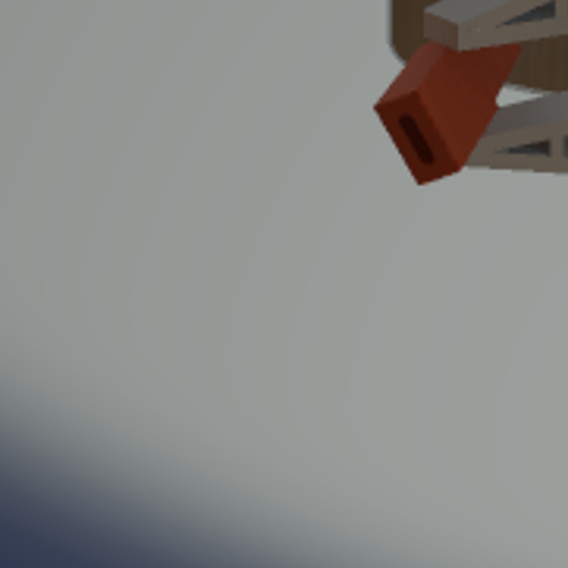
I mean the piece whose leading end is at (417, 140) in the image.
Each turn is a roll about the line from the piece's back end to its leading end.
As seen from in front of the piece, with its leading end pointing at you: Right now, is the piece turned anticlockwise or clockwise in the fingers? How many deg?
Anticlockwise, 28 degrees
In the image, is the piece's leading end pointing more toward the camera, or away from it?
Toward
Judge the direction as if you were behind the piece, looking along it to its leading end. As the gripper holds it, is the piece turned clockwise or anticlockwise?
Clockwise
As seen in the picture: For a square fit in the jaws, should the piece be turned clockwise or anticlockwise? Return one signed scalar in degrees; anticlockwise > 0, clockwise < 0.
-28
